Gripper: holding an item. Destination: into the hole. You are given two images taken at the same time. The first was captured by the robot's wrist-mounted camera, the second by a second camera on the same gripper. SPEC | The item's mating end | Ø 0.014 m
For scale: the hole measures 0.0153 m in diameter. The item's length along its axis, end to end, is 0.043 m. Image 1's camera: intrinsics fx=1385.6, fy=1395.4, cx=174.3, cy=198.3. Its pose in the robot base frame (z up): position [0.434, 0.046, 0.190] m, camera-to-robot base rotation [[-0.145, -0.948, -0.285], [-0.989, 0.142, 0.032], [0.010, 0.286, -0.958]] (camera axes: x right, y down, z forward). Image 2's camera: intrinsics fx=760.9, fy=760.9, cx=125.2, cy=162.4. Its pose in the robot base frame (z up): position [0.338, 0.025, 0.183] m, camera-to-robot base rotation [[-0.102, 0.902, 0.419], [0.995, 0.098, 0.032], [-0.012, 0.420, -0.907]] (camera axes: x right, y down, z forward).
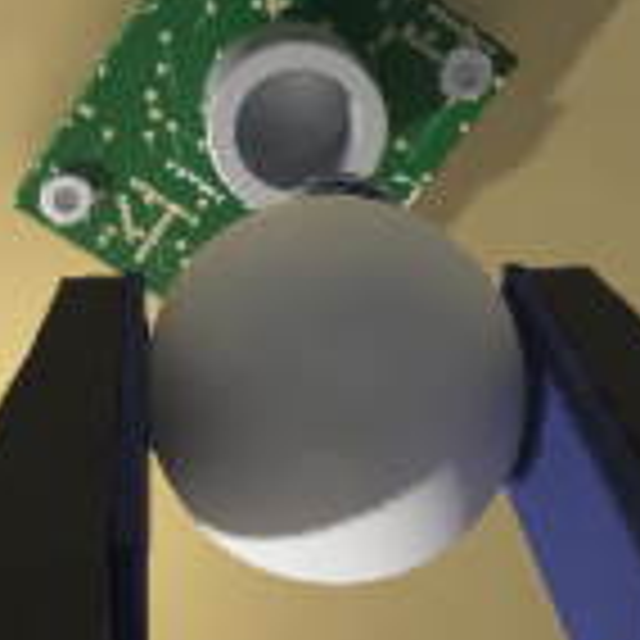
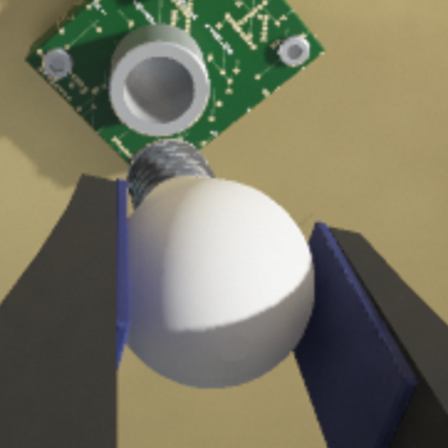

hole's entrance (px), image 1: (297, 131)
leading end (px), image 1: (340, 244)
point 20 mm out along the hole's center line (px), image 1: (315, 176)
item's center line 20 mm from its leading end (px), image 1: (335, 329)
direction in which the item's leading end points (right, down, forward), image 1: [0.13, -0.29, 0.95]
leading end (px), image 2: (166, 175)
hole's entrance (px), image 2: (159, 90)
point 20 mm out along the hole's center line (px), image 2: (162, 126)
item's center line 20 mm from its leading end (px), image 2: (192, 239)
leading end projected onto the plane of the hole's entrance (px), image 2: (159, 90)
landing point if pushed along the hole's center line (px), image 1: (297, 132)

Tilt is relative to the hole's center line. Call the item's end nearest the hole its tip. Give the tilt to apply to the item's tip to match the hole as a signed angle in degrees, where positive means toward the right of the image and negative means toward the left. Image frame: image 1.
-8°

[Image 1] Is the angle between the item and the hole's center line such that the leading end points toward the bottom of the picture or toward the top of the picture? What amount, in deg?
1 degree up

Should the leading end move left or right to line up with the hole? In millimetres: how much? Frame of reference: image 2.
0.1 mm left
